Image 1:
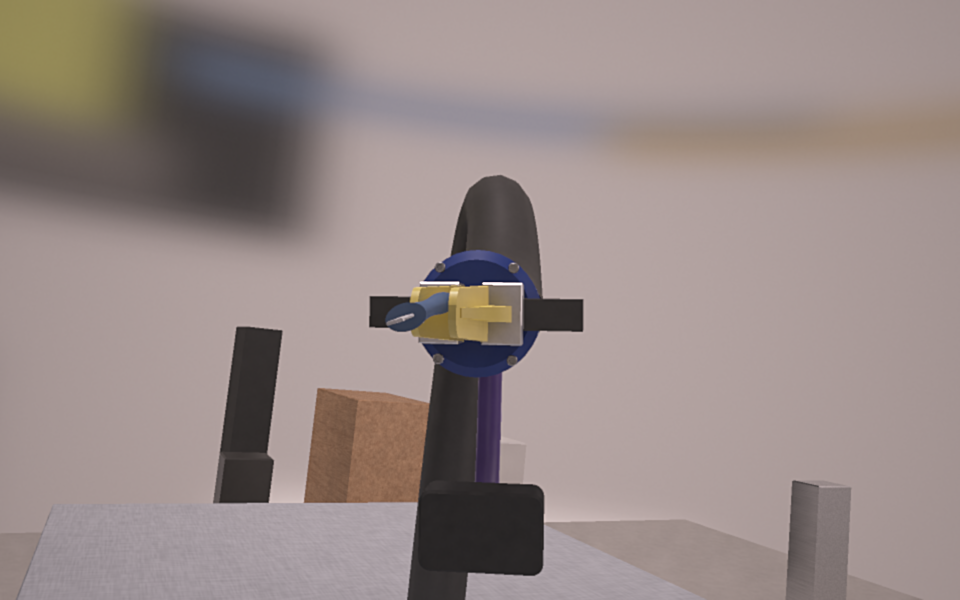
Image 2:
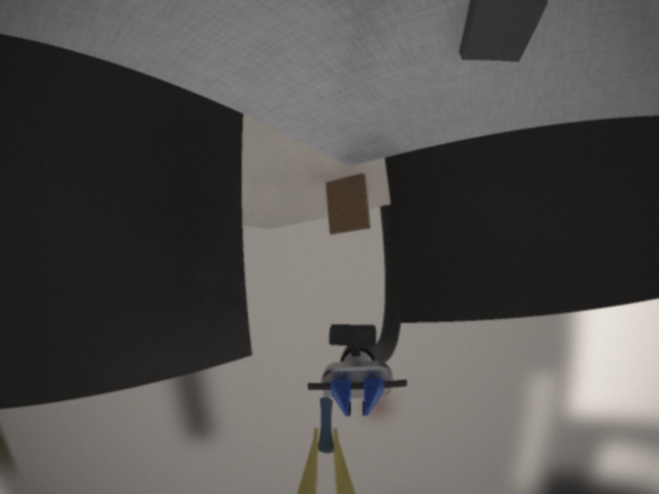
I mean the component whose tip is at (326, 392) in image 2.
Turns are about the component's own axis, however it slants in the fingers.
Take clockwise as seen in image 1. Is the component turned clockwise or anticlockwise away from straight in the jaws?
anticlockwise
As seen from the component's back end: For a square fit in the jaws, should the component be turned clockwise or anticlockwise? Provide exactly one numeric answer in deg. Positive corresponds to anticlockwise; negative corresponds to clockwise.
18
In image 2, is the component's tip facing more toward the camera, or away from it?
away
